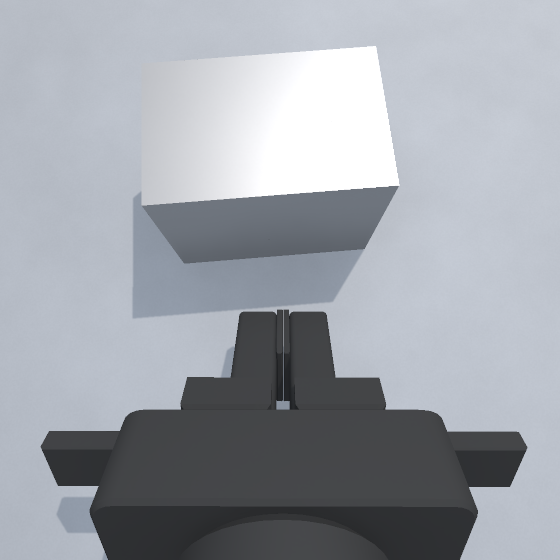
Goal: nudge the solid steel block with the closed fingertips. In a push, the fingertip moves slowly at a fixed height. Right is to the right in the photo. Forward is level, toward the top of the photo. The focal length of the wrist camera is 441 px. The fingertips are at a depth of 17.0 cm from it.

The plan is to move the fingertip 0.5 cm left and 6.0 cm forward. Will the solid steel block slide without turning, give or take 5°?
Yes.

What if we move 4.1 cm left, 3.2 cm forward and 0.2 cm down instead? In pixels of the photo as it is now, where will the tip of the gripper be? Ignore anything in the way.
(183, 256)
